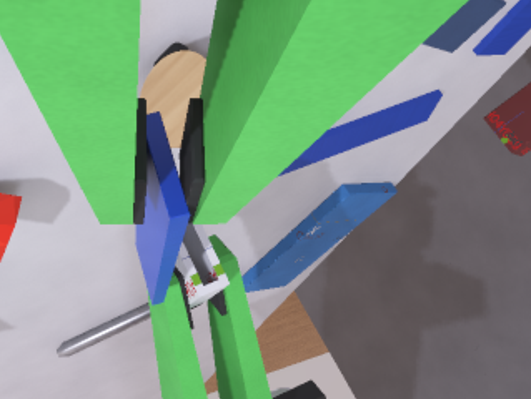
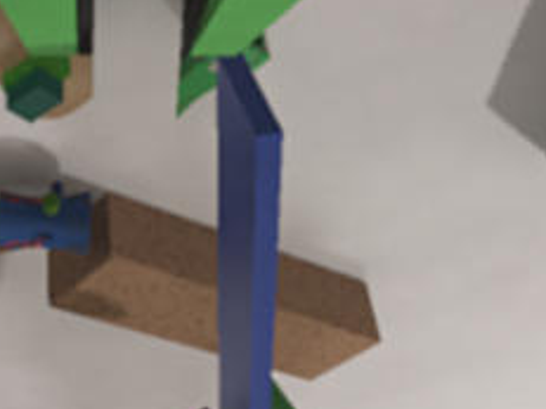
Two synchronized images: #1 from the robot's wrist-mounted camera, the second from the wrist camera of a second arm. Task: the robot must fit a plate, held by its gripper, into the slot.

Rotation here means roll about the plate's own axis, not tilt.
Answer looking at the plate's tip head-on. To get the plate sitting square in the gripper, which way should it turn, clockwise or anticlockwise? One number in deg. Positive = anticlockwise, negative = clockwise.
14
